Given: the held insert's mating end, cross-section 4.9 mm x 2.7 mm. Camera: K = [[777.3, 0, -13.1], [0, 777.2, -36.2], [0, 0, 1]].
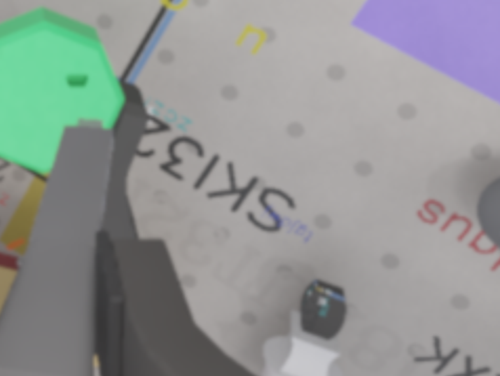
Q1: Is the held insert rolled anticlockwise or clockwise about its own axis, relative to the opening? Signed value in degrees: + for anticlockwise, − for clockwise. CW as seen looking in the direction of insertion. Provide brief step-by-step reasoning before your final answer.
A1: Across its tip, its midline runs from (77, 124) to (103, 125)
Matched to the opening, that would run from (77, 124) to (103, 125)
So it's rolled about 0°
=> 0

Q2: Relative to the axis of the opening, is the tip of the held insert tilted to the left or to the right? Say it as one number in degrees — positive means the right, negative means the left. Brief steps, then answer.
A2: Tip at (90, 124)
50 mm back along its center line: (58, 271)
If it were straight, that would be at (130, 274)
The difference has a component of 68.8 px to the left
At about 7.81 px/mm, that's 68.8 / 7.81 = 8.8 mm
Its back end leans asin(8.8 / 50) = 10° that way, so its tip points to the right
=> 10
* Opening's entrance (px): (77, 81)
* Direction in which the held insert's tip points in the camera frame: [0.21, -0.18, 0.96]
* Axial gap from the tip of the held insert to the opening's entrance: 29.3 mm
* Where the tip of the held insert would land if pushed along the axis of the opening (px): (77, 76)
